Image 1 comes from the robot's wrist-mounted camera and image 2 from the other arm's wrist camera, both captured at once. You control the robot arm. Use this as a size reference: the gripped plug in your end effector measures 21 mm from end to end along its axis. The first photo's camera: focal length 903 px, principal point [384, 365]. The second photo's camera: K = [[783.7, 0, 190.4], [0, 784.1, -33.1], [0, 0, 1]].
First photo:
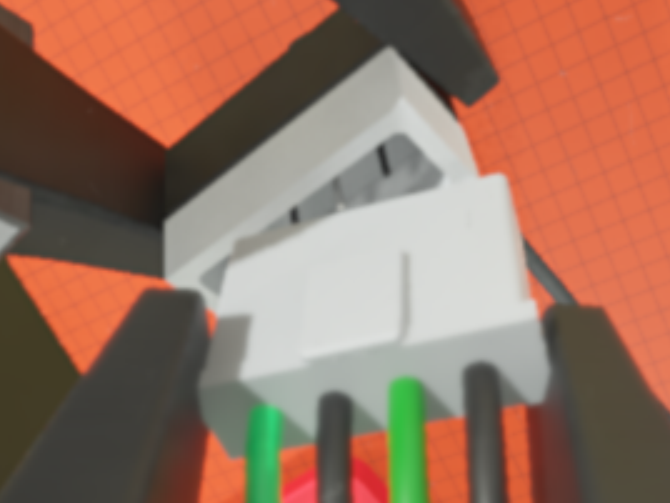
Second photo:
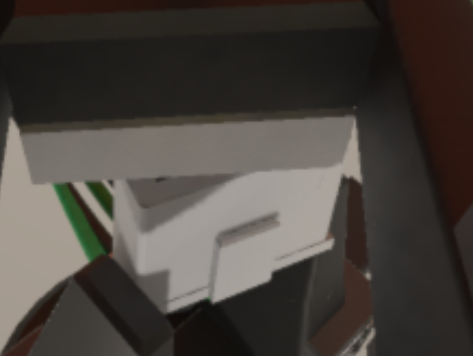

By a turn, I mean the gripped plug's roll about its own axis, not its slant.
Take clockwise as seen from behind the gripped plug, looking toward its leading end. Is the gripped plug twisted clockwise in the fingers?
no
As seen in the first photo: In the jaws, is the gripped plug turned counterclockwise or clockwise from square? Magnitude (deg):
counterclockwise, 19.0 degrees
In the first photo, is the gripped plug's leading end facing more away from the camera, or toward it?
away
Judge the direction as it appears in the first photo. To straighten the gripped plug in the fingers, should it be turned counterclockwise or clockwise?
clockwise
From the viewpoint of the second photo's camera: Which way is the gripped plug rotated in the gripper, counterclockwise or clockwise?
clockwise
